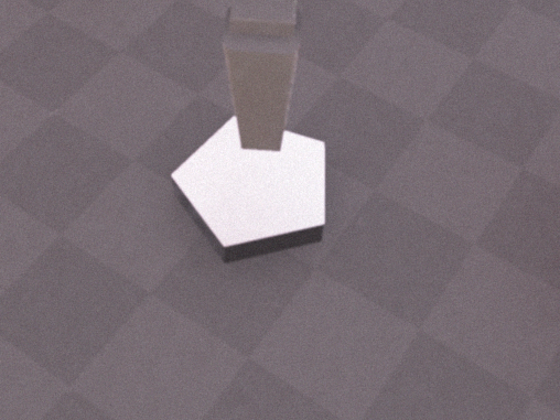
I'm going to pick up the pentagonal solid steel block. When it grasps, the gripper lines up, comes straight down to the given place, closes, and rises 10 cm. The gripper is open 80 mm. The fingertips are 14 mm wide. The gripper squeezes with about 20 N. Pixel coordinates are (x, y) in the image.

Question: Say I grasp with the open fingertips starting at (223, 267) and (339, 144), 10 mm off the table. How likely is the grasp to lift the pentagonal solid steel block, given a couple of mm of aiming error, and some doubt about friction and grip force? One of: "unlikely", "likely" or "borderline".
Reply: borderline
